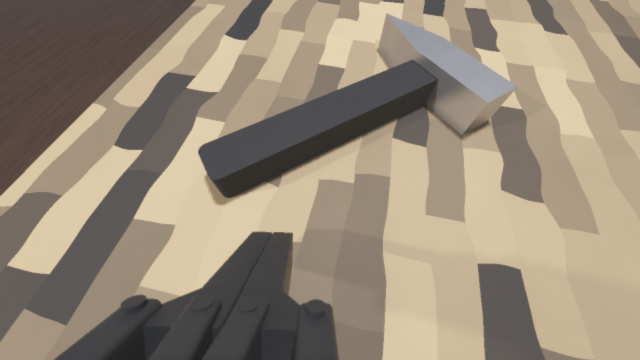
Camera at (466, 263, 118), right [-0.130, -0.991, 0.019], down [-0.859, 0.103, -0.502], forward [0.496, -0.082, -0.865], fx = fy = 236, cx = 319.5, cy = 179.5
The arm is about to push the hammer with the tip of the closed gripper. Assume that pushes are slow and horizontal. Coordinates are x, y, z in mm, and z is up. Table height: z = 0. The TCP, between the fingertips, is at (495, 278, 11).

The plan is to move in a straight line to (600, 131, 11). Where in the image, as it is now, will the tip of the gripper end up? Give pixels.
(474, 76)

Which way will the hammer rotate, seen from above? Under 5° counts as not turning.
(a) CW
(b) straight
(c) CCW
c
